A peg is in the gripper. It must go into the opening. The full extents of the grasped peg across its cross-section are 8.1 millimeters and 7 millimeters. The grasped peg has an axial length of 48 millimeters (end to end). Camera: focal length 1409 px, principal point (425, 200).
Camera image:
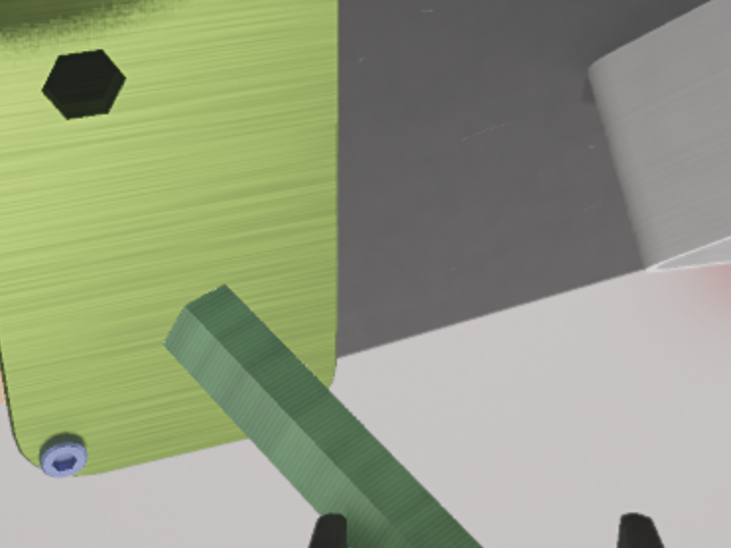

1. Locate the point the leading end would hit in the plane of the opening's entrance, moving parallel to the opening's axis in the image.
(102, 75)

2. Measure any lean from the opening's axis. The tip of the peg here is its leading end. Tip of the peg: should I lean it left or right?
Right.

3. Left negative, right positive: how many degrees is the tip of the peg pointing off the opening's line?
-19°

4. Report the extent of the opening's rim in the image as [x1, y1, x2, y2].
[43, 50, 123, 118]

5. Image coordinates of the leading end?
(201, 321)

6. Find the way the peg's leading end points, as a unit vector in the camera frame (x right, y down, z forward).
[-0.67, -0.60, 0.44]

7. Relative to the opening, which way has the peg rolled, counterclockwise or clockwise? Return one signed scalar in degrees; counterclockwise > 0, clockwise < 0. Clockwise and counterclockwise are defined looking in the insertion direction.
0

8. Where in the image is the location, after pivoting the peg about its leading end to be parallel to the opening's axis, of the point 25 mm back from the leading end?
(289, 538)

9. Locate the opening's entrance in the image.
(84, 84)

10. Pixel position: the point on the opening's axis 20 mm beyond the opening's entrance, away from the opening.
(122, 184)

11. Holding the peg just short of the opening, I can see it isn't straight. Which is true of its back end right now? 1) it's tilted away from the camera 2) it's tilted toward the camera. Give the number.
1

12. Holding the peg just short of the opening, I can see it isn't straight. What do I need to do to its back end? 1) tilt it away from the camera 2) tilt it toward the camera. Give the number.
2

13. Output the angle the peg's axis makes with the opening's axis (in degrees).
26°
